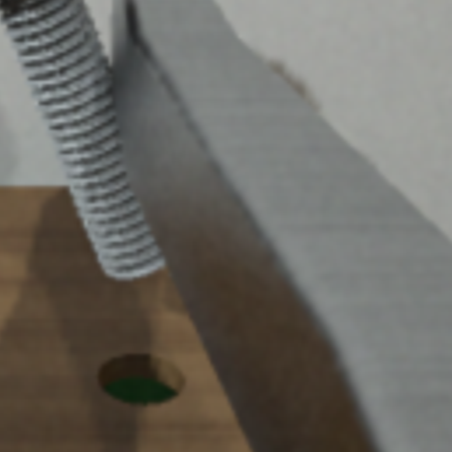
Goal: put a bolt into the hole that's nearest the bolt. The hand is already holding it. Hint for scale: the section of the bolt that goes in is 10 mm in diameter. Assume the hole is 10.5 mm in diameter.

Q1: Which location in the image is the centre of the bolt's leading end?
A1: [141, 255]
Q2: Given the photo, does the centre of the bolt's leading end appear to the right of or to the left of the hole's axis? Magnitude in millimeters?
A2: Left, 0.4 mm
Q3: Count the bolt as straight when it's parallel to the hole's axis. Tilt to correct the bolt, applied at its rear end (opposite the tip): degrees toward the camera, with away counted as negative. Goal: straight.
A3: -3°
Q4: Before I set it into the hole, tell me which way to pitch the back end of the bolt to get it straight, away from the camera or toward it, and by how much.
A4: Away from the camera by 3°
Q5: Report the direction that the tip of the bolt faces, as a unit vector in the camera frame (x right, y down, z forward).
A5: [0.36, 0.89, 0.28]
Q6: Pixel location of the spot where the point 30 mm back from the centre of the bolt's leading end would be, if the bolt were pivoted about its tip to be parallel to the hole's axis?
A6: [150, 15]
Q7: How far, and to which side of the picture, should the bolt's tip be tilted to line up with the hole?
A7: 21° to the left
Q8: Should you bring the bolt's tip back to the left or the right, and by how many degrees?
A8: The left, 21°
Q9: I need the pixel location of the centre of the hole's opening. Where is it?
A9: [140, 378]
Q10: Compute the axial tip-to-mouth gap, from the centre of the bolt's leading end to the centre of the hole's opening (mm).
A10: 14.7 mm
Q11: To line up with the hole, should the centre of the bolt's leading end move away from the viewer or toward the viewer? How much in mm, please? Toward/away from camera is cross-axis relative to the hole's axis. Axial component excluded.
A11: Toward, 3.3 mm
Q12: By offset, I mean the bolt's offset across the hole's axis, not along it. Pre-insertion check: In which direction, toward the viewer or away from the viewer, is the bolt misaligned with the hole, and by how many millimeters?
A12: Away from the viewer, 3.3 mm
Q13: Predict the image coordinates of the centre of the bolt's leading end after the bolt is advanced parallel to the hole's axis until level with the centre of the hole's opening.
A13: [137, 362]
